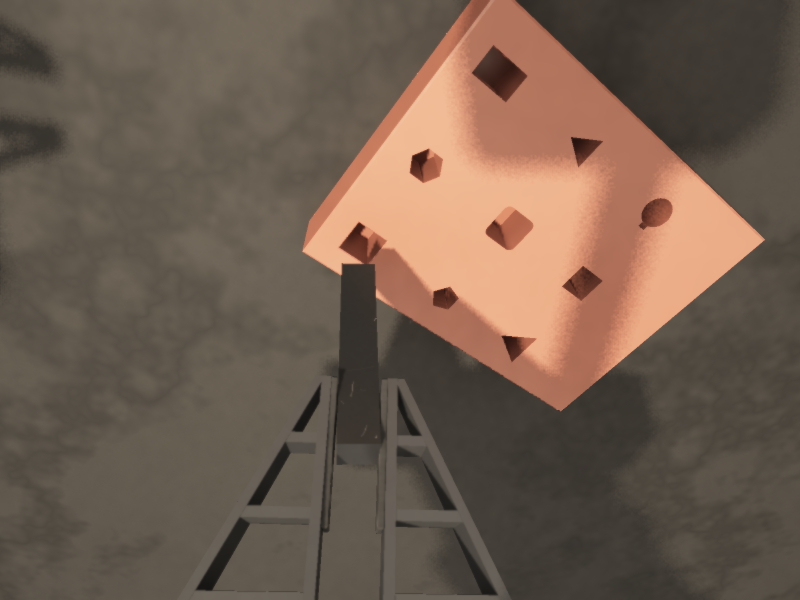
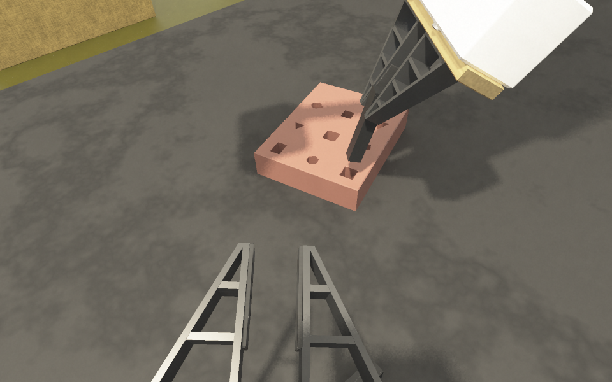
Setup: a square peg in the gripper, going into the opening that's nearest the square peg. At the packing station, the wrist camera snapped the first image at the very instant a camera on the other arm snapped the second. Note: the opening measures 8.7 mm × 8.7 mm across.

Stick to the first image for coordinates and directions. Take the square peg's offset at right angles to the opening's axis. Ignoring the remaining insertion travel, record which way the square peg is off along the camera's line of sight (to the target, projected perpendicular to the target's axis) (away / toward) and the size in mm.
Away, 1.6 mm

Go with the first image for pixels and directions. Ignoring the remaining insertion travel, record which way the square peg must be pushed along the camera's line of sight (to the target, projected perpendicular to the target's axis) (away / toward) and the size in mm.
Toward, 1.6 mm

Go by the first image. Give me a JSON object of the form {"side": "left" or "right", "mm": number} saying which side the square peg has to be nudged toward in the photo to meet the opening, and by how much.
{"side": "right", "mm": 1.0}

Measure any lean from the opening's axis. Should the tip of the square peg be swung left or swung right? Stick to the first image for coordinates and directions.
It should be swung right.

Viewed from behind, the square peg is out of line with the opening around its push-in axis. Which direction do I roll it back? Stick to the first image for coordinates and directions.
Clockwise

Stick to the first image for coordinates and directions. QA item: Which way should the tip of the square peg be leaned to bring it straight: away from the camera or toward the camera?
The tip should be leaned 15° away from the camera.

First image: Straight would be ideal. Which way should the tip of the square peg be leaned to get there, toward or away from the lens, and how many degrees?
Away from the lens, 15°
